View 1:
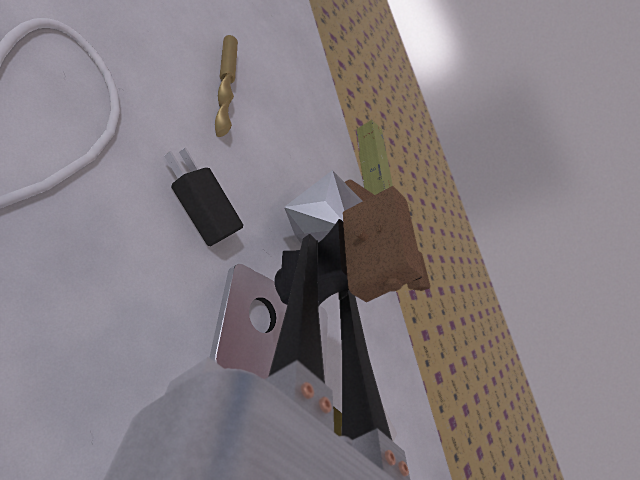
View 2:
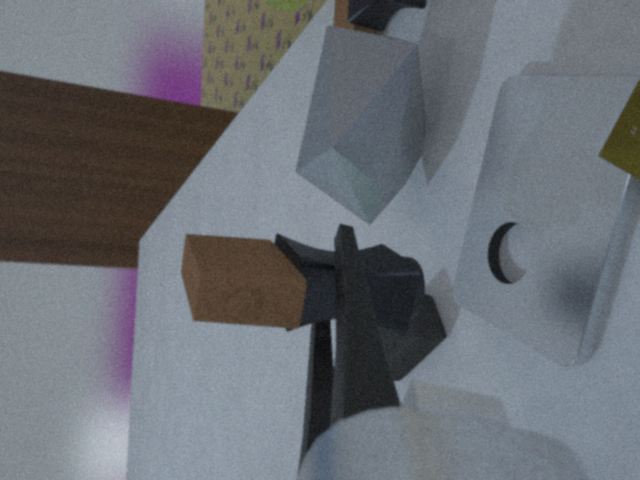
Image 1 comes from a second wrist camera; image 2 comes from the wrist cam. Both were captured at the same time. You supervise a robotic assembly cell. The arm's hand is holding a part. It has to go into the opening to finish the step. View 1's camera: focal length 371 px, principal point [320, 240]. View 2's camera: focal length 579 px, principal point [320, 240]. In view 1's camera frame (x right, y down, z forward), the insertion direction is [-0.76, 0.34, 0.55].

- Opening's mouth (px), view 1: [263, 314]
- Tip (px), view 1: [288, 287]
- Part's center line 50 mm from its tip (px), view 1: [356, 253]
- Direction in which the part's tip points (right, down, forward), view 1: [-0.75, 0.42, 0.51]
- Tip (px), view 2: [409, 288]
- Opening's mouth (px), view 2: [508, 252]
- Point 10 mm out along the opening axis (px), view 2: [488, 251]
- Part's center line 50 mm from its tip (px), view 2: [278, 279]
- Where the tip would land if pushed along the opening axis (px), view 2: [496, 293]
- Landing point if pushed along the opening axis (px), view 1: [243, 304]

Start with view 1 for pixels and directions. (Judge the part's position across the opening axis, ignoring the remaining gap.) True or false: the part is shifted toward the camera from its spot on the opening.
True

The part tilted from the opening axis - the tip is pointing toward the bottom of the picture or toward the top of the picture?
Down

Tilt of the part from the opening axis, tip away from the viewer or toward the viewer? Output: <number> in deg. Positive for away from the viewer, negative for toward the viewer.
-2

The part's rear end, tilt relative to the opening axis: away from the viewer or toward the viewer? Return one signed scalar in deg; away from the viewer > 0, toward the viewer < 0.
2
